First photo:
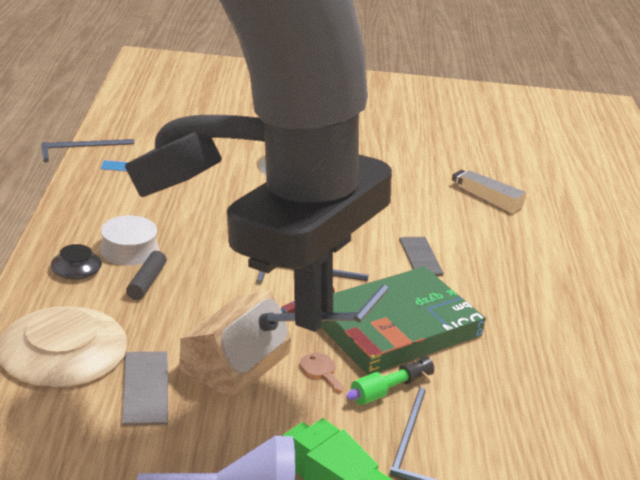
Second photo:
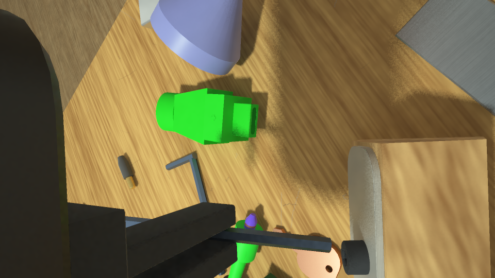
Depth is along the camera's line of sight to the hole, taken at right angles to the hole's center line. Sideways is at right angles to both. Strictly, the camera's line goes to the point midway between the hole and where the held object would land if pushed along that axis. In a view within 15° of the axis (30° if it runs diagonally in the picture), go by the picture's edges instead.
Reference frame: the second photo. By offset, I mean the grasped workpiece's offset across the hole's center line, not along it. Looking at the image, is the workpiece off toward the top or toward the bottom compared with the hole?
It's off toward the top of the image.

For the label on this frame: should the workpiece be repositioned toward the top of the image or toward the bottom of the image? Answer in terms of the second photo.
Bottom

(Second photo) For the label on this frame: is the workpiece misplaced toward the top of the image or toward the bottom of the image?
Top

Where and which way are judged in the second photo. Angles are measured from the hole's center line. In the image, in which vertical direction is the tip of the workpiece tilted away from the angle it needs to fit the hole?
Down

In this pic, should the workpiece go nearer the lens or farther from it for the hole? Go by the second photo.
Farther

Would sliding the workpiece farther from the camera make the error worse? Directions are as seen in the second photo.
No

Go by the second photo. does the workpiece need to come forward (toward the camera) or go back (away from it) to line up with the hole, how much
back, 8.0 mm
